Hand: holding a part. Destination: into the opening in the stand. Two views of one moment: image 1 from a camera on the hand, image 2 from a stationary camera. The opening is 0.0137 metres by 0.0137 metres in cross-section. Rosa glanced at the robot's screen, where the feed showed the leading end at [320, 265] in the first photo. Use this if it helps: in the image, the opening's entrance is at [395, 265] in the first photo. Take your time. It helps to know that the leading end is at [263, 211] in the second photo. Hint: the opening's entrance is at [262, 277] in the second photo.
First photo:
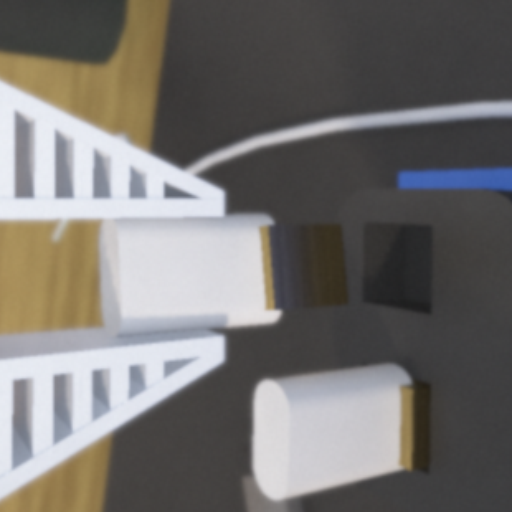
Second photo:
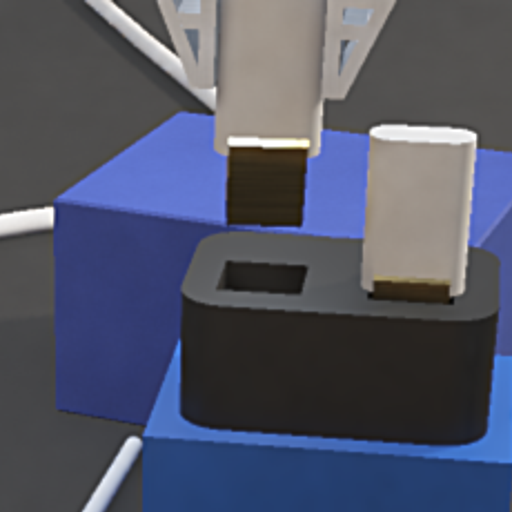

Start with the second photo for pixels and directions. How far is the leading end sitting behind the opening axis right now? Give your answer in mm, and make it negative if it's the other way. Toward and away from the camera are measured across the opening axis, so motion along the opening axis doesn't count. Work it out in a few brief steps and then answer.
The second photo: leading end at [263, 211], opening at [262, 277]
The first photo: leading end at [320, 265], opening at [395, 265]
Let g be the gap along the axis, d the offset away from the second photo's camera, and s the offset to the right in the second photo
s ≈ -0.3 mm
In the second photo it looks 10.3 mm out along the axis: 0.94 g + 0.35 d = 10.3
In the first photo it looks 11.1 mm out along the axis: 0.65 g - 0.76 d + 0.02 s = 11.1
Solving: g = 12.4 mm, d = -4.0 mm
=> -4.0
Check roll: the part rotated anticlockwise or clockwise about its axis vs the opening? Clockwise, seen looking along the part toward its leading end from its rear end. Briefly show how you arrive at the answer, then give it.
Across its leading end, its midline runs from [226, 210] to [299, 212]
Matched to the opening, that would run from [227, 208] to [299, 214]
So it's rolled about 8° anticlockwise
=> Anticlockwise
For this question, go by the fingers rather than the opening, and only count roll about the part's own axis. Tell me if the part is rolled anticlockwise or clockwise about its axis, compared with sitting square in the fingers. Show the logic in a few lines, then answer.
Across its leading end, its midline runs from [226, 210] to [299, 212]
Square in the fingers, that would run from [227, 208] to [299, 214]
So it's rolled about 8° anticlockwise
=> Anticlockwise
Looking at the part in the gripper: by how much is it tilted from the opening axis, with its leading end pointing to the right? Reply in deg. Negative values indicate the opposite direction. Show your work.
Leading end at [263, 211]
30 mm back along its center line: [273, 26]
If it were straight, that would be at [269, 21]
The difference has a component of 4.0 px to the right
At about 6.66 px/mm, that's 4.0 / 6.66 = 0.6 mm
Its rear end leans asin(0.6 / 30) = 1° that way, so its leading end points to the left
=> -1
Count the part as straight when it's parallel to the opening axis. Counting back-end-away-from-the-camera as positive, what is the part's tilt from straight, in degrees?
-5 degrees
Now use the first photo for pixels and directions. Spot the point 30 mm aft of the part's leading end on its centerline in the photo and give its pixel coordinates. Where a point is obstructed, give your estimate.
[147, 273]
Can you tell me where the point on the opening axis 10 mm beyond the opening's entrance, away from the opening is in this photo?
[351, 267]
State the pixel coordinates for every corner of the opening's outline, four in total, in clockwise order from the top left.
[363, 221], [433, 225], [431, 315], [362, 301]
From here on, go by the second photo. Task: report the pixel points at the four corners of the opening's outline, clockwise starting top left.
[226, 260], [308, 265], [301, 295], [215, 289]
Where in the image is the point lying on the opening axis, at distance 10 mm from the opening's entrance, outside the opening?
[265, 218]
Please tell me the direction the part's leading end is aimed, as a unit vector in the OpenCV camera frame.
[-0.02, 0.84, 0.54]
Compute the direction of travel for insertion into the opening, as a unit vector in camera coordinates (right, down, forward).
[0.00, 0.88, 0.47]
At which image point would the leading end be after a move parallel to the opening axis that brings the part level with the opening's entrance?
[260, 286]
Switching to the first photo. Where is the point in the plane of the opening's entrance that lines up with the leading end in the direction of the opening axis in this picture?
[376, 263]
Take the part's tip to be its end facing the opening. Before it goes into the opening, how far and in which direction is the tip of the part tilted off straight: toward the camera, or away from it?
5° toward the camera
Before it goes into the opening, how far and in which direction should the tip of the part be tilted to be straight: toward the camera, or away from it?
5° away from the camera
